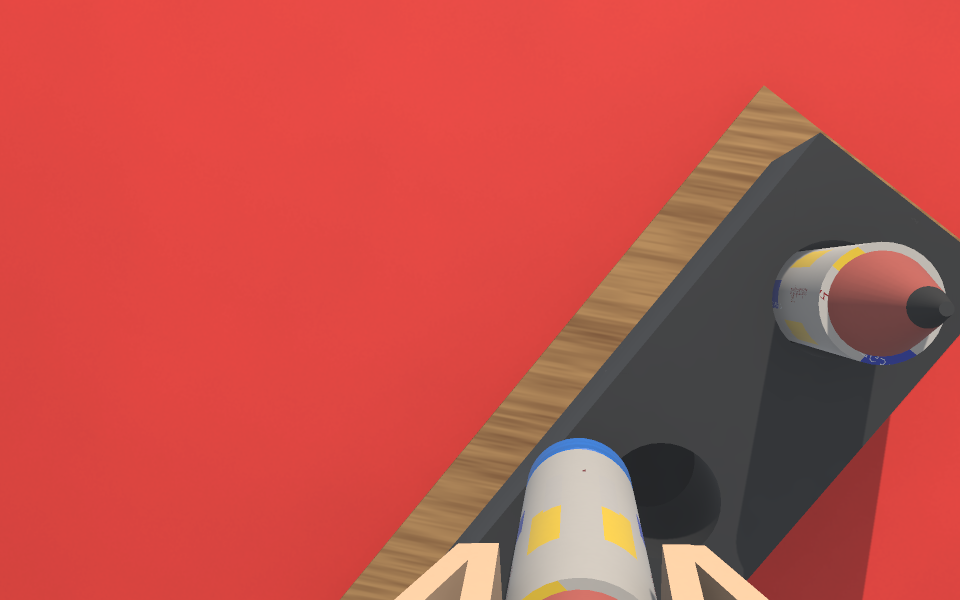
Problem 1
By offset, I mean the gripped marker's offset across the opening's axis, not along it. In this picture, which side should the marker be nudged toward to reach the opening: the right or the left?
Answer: It should be nudged toward the right.
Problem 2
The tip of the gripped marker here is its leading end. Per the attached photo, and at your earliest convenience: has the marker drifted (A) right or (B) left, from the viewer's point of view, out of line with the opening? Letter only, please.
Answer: B
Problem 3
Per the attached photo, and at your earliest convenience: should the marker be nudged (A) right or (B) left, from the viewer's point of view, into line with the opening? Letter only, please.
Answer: A
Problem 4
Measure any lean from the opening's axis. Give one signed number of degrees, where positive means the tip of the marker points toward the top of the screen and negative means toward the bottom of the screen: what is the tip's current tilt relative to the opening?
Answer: 3
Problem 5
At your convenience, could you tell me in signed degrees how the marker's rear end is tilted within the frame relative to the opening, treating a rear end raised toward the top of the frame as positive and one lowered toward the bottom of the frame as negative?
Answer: -3°
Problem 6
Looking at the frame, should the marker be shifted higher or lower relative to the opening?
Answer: Lower
